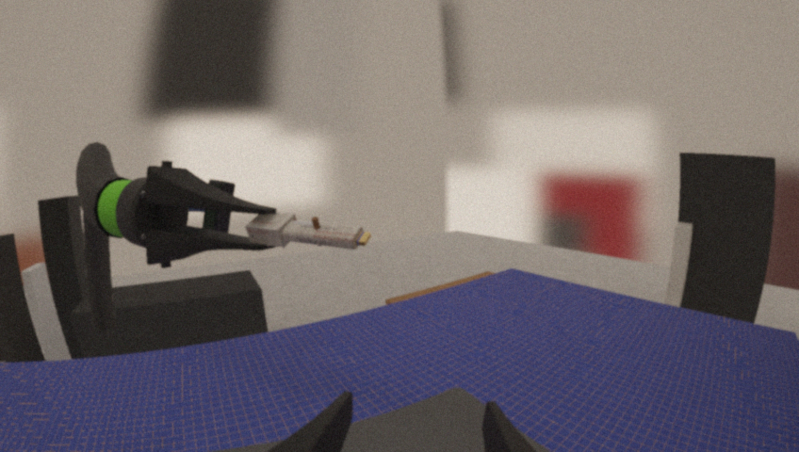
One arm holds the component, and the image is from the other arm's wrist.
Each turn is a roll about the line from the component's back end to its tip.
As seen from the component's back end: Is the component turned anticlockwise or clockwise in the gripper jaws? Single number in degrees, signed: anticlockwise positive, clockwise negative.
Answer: -29
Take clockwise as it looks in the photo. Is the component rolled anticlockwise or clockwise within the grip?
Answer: anticlockwise
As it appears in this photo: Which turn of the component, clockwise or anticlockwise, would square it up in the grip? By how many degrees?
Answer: clockwise, 29°
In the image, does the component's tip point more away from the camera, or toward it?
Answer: toward
